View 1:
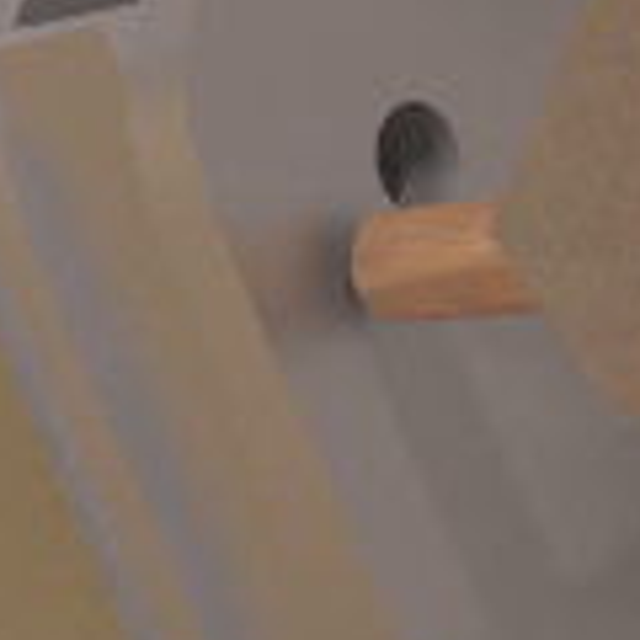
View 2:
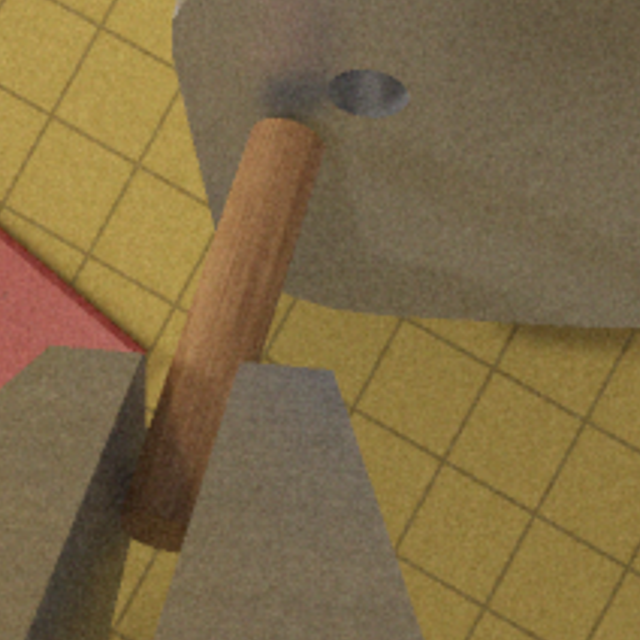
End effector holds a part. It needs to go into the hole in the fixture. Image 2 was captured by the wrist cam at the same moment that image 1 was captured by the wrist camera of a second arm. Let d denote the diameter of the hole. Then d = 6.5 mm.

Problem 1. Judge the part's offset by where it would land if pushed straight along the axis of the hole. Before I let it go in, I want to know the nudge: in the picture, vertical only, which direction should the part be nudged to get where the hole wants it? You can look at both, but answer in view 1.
Up

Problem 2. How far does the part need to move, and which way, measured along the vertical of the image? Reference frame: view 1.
6 mm toward the top

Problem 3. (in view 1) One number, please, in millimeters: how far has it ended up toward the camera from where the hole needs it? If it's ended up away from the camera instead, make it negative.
+5 mm

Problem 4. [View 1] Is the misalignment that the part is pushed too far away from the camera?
No

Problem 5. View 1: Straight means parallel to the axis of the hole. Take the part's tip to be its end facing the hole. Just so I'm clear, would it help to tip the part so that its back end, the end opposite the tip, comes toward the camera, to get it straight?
No

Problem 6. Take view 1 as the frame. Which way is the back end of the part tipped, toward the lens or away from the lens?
Toward the lens
